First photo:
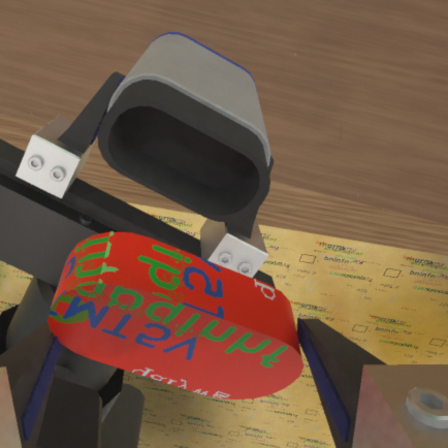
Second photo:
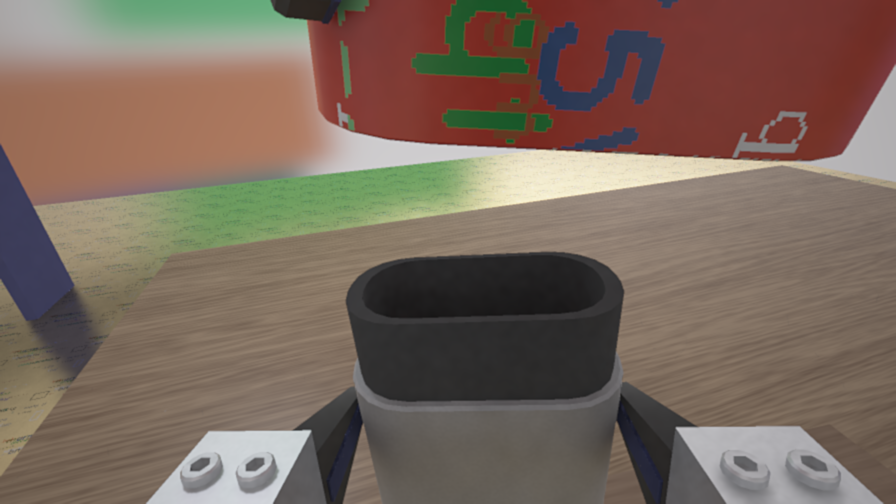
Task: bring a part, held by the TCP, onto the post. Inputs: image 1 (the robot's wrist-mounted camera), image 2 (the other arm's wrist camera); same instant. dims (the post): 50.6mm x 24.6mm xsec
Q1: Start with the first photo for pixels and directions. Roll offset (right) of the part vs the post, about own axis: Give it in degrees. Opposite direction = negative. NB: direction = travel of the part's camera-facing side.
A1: -1
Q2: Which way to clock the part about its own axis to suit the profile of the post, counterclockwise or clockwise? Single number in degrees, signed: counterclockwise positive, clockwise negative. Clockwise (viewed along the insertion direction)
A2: -1
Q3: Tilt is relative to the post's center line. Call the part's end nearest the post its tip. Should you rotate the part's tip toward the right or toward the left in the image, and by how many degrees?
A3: Toward the right, 4°
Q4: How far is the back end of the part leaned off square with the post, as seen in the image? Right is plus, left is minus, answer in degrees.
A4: 4°
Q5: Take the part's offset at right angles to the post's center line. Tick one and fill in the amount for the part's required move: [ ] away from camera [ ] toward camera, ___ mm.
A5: Toward camera, 18.6 mm
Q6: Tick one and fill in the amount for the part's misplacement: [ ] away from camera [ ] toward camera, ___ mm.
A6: Away from camera, 18.6 mm
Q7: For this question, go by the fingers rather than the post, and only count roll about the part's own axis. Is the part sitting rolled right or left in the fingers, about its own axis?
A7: right
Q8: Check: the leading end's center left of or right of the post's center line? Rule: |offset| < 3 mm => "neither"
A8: right
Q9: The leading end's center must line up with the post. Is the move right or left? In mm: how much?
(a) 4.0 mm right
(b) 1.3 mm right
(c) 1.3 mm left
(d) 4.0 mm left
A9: d
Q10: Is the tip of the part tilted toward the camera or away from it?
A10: toward
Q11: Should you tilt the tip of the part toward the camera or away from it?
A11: away
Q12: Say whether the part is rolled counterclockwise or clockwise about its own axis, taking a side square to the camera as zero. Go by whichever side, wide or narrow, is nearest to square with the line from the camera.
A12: clockwise
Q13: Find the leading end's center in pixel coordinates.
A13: (179, 296)
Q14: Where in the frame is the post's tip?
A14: (183, 164)
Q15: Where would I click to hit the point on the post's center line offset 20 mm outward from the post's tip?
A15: (176, 201)
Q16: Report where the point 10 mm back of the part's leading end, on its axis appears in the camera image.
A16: (177, 334)
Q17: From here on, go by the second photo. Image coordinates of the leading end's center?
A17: (564, 113)
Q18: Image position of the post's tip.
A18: (480, 283)
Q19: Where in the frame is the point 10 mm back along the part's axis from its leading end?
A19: (583, 13)
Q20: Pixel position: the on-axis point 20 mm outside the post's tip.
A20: (475, 179)
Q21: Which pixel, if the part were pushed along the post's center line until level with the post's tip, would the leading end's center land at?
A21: (553, 333)
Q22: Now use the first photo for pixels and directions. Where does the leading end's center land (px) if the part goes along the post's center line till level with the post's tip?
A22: (188, 220)
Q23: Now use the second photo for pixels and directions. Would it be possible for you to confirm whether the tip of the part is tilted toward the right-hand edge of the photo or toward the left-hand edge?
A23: It is tilted toward the left-hand edge.
